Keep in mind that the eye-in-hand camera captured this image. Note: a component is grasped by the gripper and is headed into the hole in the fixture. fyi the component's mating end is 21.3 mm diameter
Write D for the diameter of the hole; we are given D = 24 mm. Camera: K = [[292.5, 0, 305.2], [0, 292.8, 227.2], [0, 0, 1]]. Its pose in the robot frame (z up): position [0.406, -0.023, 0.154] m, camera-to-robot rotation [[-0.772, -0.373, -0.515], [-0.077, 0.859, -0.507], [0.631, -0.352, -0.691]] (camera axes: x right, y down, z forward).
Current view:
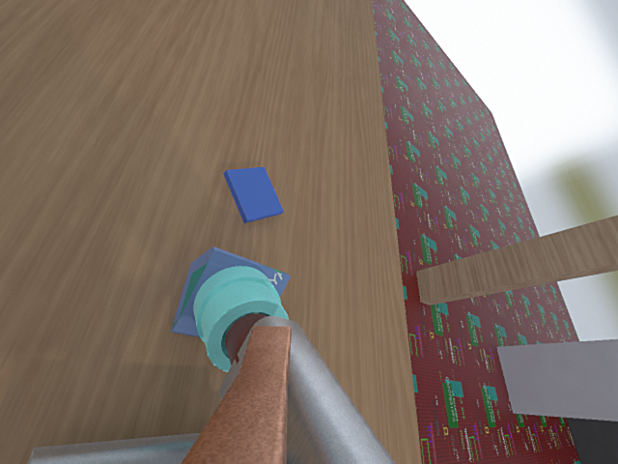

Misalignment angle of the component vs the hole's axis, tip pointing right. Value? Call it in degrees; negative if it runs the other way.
0
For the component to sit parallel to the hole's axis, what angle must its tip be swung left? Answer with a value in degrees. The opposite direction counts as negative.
0
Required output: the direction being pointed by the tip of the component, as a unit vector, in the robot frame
[0.00, -0.66, -0.75]
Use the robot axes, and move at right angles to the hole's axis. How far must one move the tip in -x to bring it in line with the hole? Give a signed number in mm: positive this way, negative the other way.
0.7
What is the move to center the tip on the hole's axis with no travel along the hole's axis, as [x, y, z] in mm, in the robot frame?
[-0.7, 0.9, -0.8]
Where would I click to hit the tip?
(250, 335)
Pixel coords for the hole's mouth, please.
(250, 337)
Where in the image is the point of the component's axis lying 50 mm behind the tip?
(300, 449)
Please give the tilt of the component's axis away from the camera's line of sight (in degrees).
40 degrees
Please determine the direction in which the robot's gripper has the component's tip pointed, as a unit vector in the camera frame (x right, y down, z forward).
[-0.43, -0.30, 0.85]
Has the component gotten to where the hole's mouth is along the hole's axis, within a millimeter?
yes
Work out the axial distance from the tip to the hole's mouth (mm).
0.1 mm
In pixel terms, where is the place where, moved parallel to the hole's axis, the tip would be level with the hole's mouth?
(250, 334)
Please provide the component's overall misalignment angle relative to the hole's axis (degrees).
0 degrees
